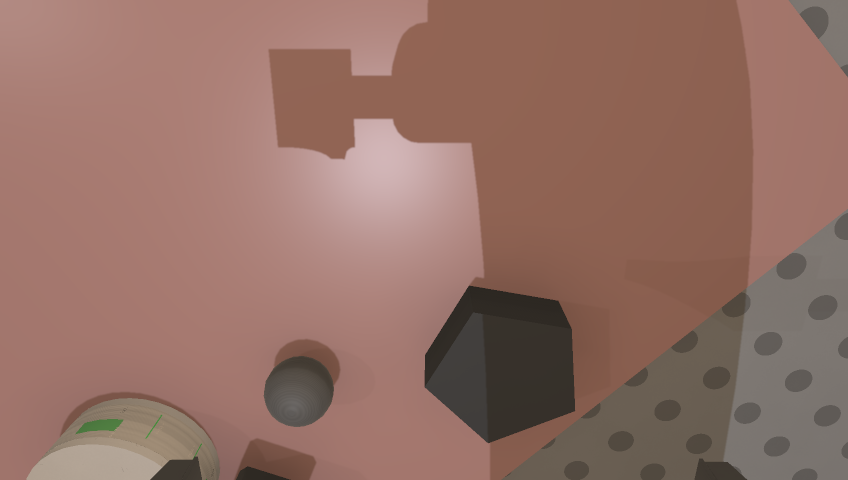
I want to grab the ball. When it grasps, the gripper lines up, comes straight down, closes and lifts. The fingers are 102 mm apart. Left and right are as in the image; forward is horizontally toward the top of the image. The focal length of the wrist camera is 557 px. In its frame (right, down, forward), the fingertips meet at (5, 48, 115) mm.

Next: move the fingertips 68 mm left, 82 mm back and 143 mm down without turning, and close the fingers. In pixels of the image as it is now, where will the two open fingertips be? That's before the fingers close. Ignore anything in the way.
(197, 385) and (401, 386)

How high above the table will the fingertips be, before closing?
13 mm

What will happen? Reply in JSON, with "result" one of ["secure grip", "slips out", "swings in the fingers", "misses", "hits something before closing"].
{"result": "secure grip"}
